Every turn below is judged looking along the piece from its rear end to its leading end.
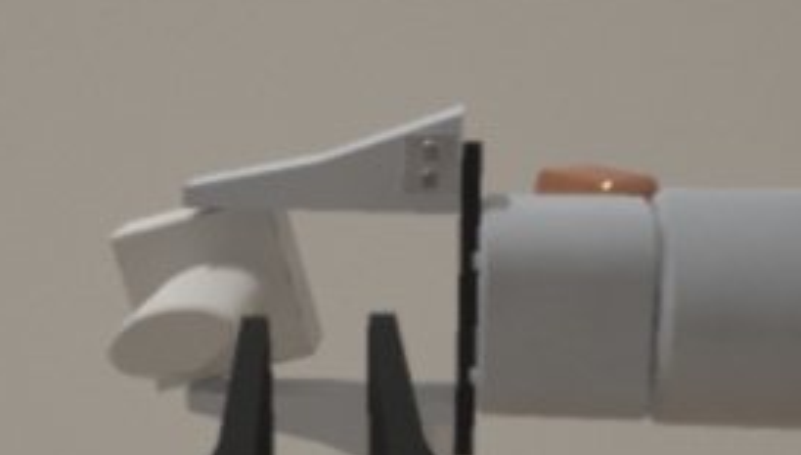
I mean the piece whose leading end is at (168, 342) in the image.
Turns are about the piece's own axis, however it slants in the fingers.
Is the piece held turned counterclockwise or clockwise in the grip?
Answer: Clockwise
